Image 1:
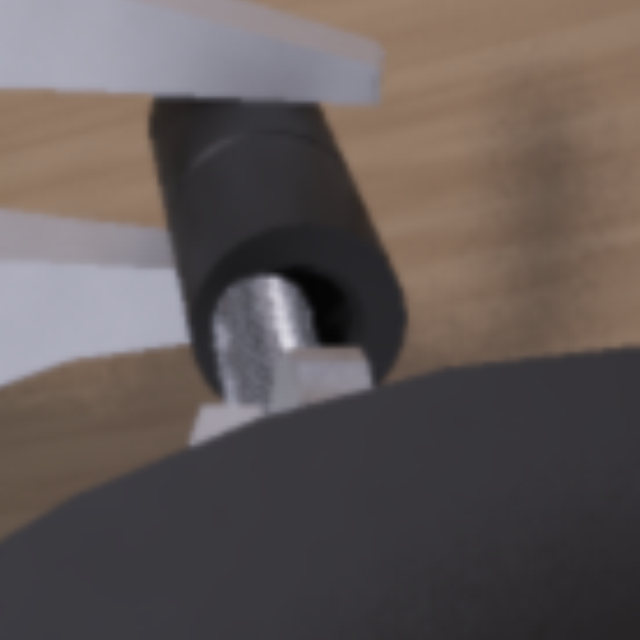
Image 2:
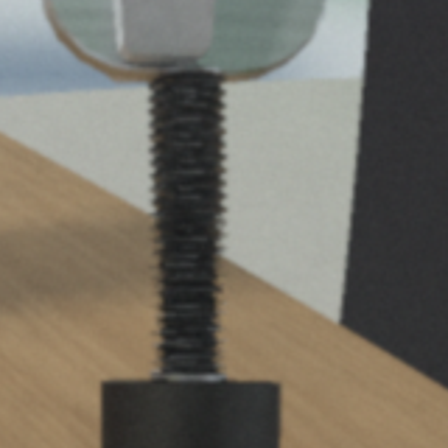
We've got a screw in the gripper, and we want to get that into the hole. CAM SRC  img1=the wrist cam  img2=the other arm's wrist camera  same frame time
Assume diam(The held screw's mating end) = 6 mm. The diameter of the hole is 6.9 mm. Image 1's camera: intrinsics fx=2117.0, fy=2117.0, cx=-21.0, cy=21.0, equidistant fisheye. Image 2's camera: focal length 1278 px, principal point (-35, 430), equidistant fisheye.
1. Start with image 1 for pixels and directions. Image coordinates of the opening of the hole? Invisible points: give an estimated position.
(299, 326)

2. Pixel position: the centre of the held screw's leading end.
(260, 318)

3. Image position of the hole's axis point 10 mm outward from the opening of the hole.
(321, 396)

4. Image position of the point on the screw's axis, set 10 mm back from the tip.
(275, 387)

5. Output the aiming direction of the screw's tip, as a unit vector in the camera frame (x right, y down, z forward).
[0.04, -0.27, 0.96]

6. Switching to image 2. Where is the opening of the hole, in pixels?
(191, 381)

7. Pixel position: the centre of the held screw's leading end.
(188, 379)

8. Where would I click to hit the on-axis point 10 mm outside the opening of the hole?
(191, 248)

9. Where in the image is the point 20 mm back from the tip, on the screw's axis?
(187, 107)

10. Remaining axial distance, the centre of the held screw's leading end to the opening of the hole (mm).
0.2 mm

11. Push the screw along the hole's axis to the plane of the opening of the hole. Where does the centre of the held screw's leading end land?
(188, 382)

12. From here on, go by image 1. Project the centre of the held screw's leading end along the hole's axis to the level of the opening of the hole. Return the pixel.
(259, 316)

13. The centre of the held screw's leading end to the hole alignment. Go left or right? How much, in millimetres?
Right, 2.2 mm

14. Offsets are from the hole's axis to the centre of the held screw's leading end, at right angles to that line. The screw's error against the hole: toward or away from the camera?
Toward

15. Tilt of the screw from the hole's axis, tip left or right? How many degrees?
Right, 1°
